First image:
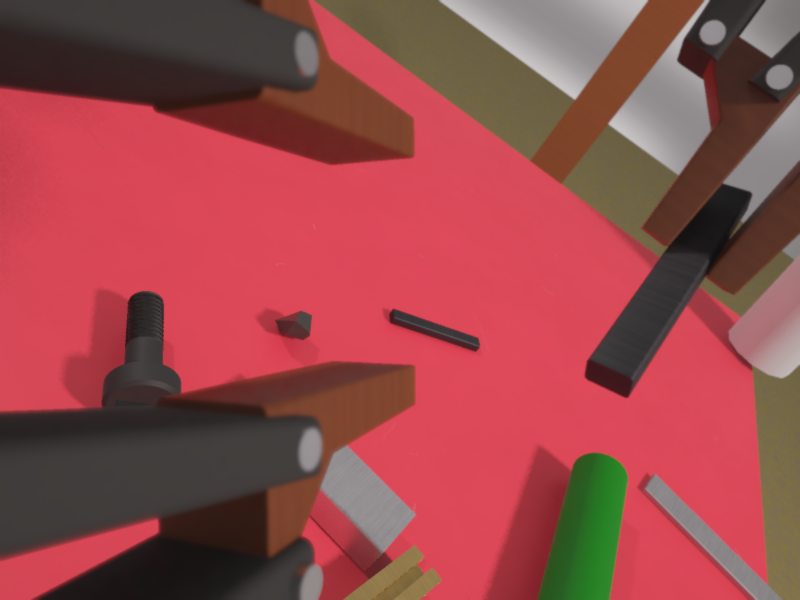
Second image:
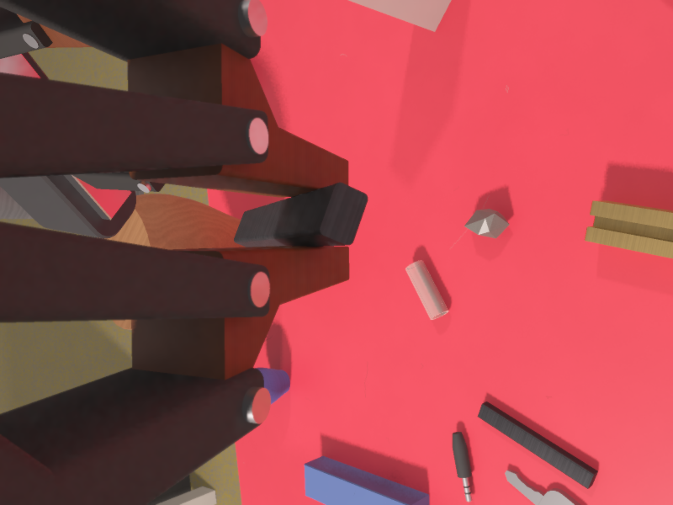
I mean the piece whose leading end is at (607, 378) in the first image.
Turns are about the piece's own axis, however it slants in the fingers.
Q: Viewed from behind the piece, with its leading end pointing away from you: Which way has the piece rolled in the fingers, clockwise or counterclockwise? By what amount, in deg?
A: 21.7° clockwise
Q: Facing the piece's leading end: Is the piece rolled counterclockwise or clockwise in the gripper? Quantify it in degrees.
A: 21.7° counterclockwise
